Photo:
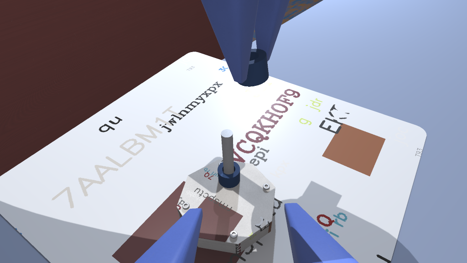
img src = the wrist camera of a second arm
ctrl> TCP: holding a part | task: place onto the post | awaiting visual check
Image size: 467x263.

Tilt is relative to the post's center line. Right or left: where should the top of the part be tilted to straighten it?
right

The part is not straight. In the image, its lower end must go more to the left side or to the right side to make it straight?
left

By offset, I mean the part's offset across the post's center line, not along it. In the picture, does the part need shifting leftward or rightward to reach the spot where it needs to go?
It needs shifting leftward.

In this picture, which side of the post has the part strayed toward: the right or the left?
It has strayed toward the right.

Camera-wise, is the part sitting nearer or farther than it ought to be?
nearer
